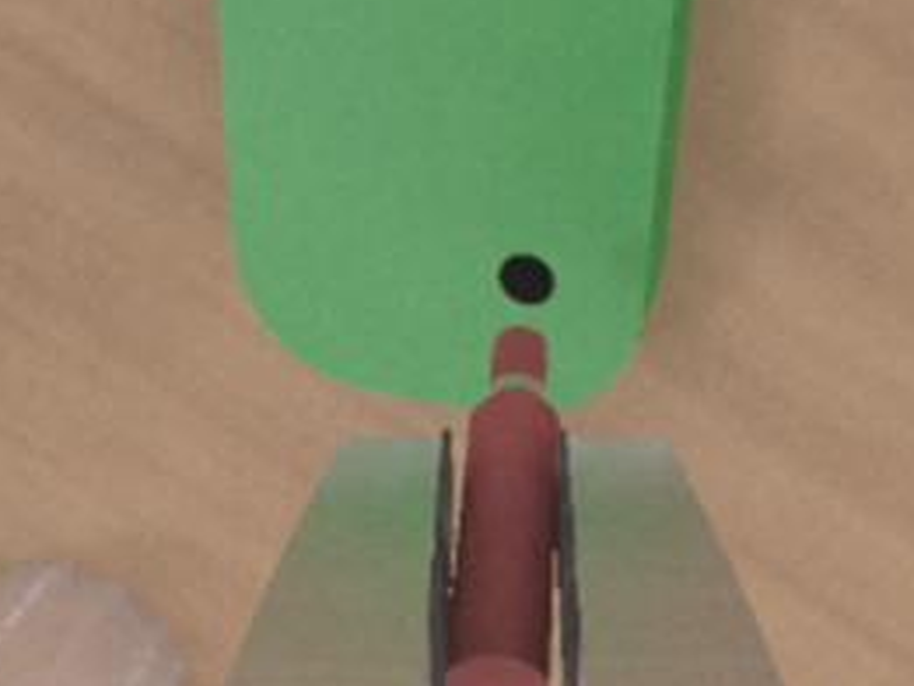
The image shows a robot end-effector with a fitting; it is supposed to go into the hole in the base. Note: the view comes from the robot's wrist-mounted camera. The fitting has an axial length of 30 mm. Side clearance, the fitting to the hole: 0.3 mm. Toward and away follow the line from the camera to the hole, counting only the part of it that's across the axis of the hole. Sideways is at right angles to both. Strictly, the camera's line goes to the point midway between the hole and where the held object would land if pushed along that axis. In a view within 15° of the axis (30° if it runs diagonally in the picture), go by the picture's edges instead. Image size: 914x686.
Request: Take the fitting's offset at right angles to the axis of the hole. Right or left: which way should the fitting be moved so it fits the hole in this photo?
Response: left
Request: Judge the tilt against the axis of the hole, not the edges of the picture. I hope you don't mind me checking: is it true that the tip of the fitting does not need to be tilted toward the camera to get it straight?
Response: Yes
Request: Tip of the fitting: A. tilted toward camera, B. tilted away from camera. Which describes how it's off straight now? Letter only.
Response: A
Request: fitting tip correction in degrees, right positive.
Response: 15
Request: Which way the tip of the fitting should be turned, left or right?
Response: It should be turned to the right.
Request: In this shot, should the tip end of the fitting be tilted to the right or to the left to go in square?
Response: It should be tilted to the right.
